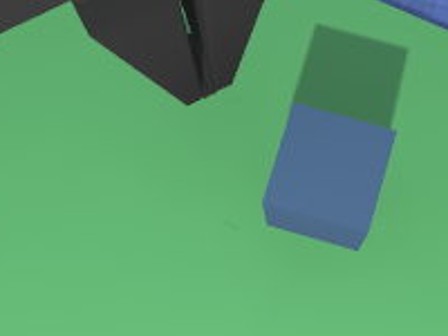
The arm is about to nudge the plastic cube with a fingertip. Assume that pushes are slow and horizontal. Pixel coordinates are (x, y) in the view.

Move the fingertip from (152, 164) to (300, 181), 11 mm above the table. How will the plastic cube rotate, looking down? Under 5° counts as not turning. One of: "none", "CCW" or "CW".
none
